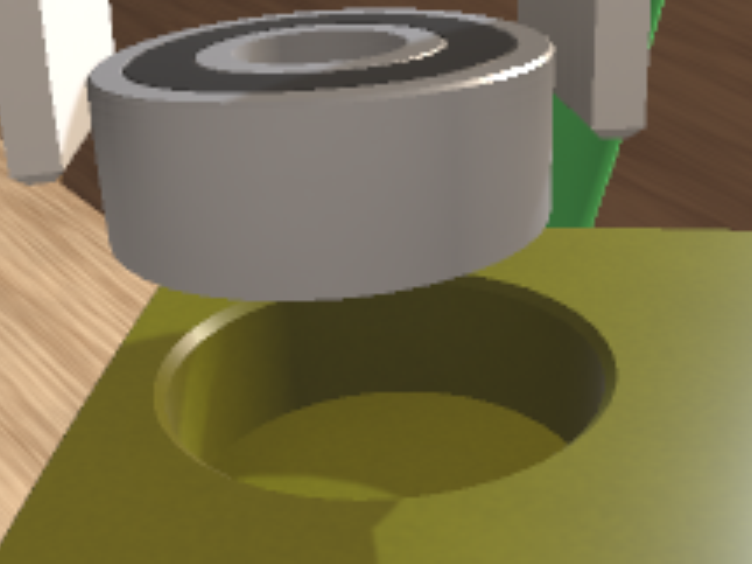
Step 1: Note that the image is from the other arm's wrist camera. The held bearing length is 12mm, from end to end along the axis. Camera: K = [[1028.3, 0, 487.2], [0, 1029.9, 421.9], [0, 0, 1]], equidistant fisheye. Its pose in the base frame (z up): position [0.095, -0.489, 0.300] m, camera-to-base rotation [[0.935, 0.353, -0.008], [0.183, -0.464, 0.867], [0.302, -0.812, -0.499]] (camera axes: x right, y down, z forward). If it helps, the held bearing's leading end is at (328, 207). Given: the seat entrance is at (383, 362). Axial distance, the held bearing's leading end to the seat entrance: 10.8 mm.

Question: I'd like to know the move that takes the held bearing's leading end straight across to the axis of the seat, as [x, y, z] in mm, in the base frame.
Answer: [4.3, -2.8, 1.1]
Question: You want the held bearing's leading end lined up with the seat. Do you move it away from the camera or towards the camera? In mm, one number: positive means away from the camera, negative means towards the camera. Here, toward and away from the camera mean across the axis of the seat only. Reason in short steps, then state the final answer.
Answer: Leading end at (328, 207), seat at (383, 362)
Gap along the axis ≈ 10.8 mm
Pushed straight in, it lands at (338, 340)
Its miss has a component of 25.3 px away from the camera
Scale that way ≈ 6.23 px/mm
Offset = 25.3 / 6.23 = 4.1 mm
=> -4.1
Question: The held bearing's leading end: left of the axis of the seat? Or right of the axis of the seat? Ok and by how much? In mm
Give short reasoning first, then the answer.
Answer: Leading end at (328, 207), seat at (383, 362)
Gap along the axis ≈ 10.8 mm
Pushed straight in, it lands at (338, 340)
Its miss has a component of 43.7 px left
Scale that way ≈ 13.36 px/mm
Offset = 43.7 / 13.36 = 3.3 mm
=> Left, 3.3 mm
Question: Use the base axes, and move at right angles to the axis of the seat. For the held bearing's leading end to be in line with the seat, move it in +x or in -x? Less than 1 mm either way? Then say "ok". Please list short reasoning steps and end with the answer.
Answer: Move right ≈ 3.3 mm, along [0.90, 0.32, 0.30]
Move away from the camera ≈ -4.1 mm, along [-0.32, 0.95, -0.04]
x: 3.3 × 0.9 + -4.1 × -0.32 = 4.3 mm
=> +x
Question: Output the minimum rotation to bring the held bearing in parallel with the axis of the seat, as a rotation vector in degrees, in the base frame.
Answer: [0, 0, 0]
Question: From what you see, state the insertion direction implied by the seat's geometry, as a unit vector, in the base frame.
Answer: [0.30, 0.06, -0.95]
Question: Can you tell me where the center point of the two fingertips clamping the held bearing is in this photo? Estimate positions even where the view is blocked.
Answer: (323, 112)
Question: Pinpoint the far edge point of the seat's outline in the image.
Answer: (374, 274)
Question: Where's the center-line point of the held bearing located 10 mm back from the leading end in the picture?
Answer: (320, 71)
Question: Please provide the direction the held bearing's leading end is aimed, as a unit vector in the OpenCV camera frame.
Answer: [0.00, 0.85, 0.53]
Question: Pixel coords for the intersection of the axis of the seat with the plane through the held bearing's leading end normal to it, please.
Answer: (376, 224)
